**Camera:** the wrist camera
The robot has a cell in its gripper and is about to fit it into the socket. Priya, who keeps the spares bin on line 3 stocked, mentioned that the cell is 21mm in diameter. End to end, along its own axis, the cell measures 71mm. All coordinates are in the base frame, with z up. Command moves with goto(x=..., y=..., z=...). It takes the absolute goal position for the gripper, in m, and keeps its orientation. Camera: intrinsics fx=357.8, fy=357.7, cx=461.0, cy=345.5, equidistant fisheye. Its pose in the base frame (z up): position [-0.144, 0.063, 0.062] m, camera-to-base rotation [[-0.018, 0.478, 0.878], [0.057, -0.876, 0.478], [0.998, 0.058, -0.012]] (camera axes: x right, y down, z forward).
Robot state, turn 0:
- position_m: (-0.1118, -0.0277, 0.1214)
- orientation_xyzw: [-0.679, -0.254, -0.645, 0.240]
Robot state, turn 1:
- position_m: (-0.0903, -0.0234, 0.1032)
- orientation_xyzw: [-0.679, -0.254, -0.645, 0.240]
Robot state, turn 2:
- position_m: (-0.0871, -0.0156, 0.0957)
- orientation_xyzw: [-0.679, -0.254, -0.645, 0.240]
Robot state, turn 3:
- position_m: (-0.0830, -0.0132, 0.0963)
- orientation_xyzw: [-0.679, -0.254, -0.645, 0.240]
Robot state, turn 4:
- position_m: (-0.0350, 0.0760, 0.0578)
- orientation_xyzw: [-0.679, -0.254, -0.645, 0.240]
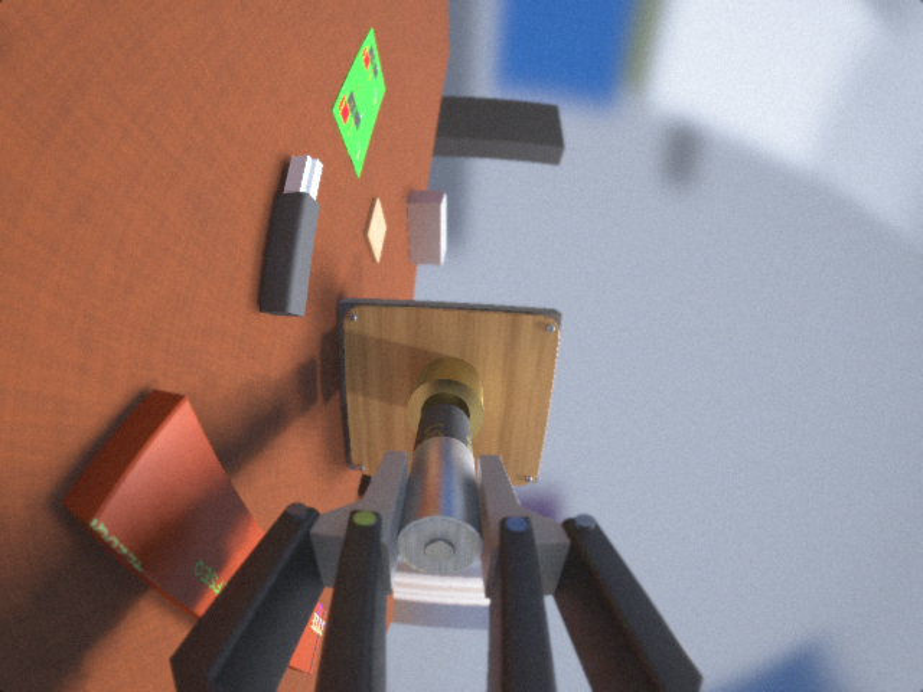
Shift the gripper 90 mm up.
goto(x=-0.0350, y=0.0760, z=0.1478)
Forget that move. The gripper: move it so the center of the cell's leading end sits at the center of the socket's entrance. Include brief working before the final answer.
Now at (-0.0350, 0.0760, 0.0578)
Move by (0.0057, 0.0069, -0.0002)
x: -0.0350 + 0.0057 = -0.0293
y: 0.0760 + 0.0069 = 0.0829
z: 0.0578 - 0.0002 = 0.0576
Final answer: goto(x=-0.0293, y=0.0829, z=0.0576)
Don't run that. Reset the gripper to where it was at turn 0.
goto(x=-0.1118, y=-0.0277, z=0.1214)
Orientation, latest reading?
[-0.679, -0.254, -0.645, 0.240]
